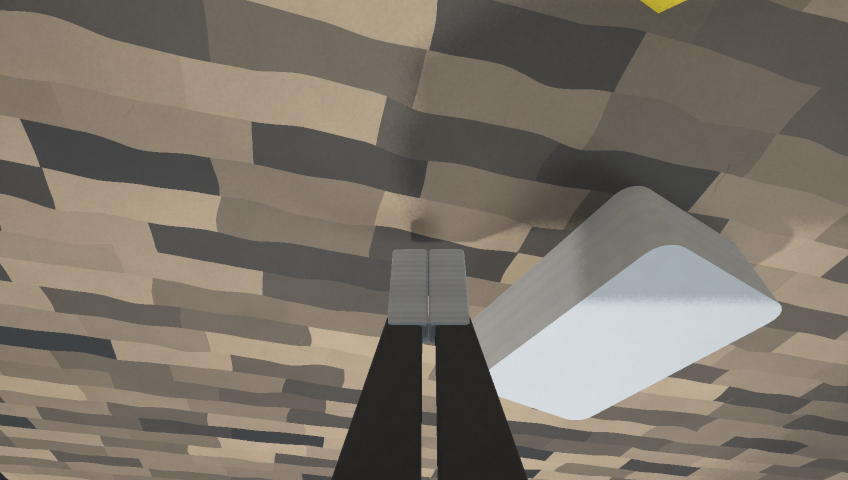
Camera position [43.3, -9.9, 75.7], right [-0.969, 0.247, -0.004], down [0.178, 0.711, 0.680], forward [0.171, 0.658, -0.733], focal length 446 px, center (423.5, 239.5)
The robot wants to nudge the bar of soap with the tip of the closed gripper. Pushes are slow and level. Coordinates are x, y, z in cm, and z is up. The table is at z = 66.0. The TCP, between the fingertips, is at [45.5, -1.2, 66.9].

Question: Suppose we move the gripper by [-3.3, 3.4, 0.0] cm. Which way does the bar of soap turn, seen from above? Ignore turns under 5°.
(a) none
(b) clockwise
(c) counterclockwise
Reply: c

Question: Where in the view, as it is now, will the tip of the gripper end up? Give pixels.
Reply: [554, 314]

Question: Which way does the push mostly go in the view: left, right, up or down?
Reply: right

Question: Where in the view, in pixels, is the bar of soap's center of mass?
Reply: [601, 320]

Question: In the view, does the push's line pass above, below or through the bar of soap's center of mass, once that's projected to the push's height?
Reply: Below it
